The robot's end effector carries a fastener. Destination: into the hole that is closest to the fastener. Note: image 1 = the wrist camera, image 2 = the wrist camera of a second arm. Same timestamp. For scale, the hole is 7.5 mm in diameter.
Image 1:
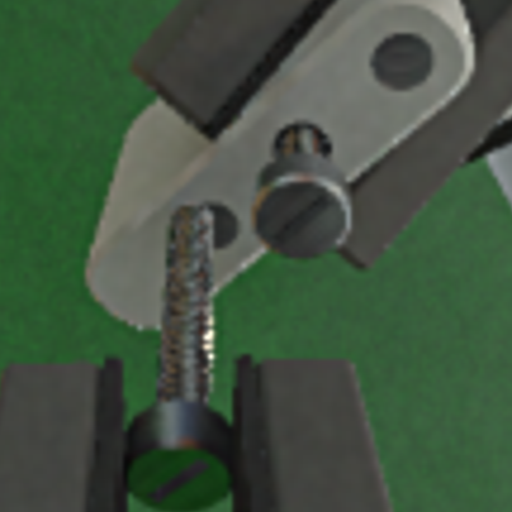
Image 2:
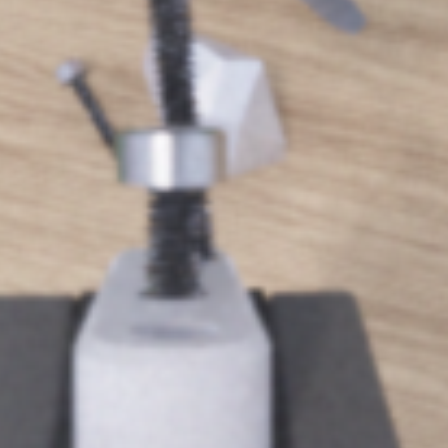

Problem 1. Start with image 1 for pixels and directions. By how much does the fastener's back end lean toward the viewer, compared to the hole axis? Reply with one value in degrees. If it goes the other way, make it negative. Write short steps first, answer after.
If it were straight, the fastener would be seen about 32° from end-on
It's seen about 36° from end-on
Its back end leans 36 - 32 = 4° away from the viewer, so its leading end points toward the viewer
Final answer: -4
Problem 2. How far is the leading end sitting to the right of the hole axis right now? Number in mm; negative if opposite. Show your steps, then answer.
Leading end at (192, 219), hole at (211, 226)
Gap along the axis ≈ 0.4 mm
Pushed straight in, it lands at (192, 218)
Its miss has a component of 20.3 px to the left
Scale that way ≈ 7.51 px/mm
Offset = 20.3 / 7.51 = 2.7 mm
Final answer: -2.7
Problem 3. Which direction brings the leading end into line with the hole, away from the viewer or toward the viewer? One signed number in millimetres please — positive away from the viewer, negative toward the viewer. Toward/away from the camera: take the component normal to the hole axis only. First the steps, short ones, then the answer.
Image 1: leading end at (192, 219), hole at (211, 226)
Image 2: leading end at (195, 264), hole at (172, 268)
Let g be the gap along the axis, d the offset away from image 1's camera, and s the offset to the right in image 1
s ≈ -2.7 mm
In image 1 it looks -0.5 mm out along the axis: 0.54 g + 0.84 d + 0.02 s = -0.5
In image 2 it looks 0.5 mm out along the axis: 0.99 g + 0.13 d - 0.09 s = 0.5
Solving: g = 0.4 mm, d = -0.8 mm
Final answer: 0.8
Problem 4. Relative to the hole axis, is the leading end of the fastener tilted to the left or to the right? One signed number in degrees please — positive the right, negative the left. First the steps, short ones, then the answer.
Leading end at (192, 219)
30 mm back along its center line: (183, 382)
If it were straight, that would be at (167, 365)
The difference has a component of 18.4 px to the right
At about 9.12 px/mm, that's 18.4 / 9.12 = 2.0 mm
Its back end leans asin(2.0 / 30) = 4° that way, so its leading end points to the left
Final answer: -4
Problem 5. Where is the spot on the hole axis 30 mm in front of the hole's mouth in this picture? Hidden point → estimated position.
(191, 373)
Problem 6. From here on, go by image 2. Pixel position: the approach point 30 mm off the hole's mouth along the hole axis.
(171, 15)
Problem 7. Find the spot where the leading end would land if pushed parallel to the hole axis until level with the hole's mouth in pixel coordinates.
(195, 267)
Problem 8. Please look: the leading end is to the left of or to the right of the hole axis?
right
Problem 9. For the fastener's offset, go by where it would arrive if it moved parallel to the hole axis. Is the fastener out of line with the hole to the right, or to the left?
right
